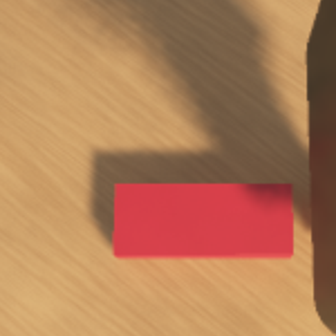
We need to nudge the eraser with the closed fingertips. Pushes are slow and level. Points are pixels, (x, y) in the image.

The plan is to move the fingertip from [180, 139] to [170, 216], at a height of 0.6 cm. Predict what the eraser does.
It slides, and turns counterclockwise by about 25° (seen from above).
